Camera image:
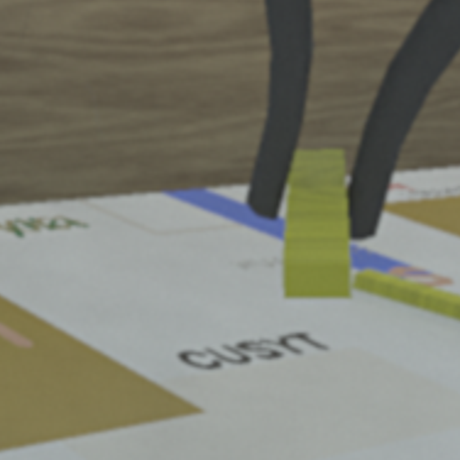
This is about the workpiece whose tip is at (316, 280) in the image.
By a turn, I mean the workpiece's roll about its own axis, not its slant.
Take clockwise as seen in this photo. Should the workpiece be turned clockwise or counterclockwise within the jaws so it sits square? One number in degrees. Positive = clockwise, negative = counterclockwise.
15
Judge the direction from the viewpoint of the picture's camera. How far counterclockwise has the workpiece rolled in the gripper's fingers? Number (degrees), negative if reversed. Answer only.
15
